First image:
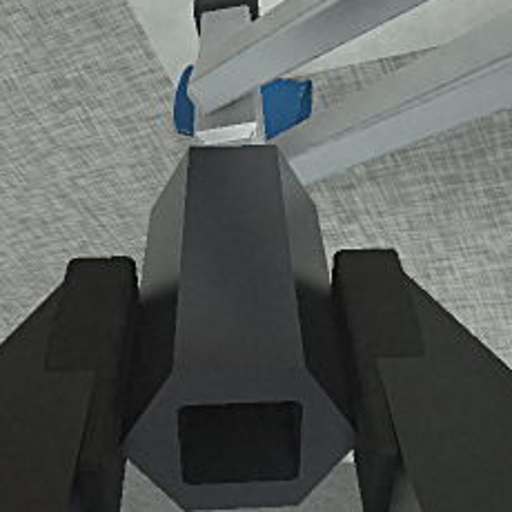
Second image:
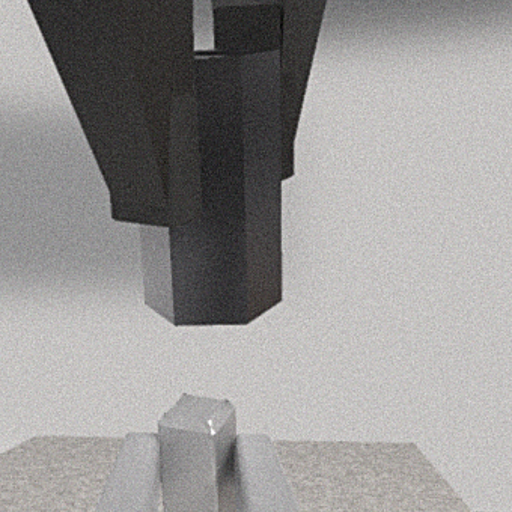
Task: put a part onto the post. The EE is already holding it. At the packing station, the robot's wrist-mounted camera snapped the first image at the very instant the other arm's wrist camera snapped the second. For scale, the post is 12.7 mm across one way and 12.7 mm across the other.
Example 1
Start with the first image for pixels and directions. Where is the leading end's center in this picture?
(234, 207)
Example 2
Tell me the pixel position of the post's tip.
(232, 161)
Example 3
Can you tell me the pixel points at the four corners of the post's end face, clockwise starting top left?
(199, 141), (254, 132), (264, 179), (210, 188)
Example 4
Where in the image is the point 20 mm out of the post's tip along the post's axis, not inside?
(233, 221)
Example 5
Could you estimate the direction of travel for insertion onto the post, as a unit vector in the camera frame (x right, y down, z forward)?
[-0.07, -0.55, 0.83]
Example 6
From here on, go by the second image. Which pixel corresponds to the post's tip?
(196, 406)
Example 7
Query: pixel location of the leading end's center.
(213, 303)
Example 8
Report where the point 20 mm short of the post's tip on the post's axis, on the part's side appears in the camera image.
(192, 315)
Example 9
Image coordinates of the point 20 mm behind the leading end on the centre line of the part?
(209, 201)
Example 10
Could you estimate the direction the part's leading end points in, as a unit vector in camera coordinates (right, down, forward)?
[0.05, 0.94, 0.33]
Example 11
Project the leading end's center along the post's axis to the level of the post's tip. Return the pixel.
(217, 412)
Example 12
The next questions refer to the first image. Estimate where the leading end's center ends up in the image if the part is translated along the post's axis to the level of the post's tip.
(232, 137)
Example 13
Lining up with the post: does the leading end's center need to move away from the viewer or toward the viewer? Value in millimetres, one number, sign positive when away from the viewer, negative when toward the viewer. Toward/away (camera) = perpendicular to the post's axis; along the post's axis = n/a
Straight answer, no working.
5.0
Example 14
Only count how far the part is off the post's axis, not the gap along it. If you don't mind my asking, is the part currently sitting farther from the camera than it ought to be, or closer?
closer
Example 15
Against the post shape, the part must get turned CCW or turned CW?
CCW
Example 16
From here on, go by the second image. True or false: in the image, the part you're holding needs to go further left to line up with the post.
True
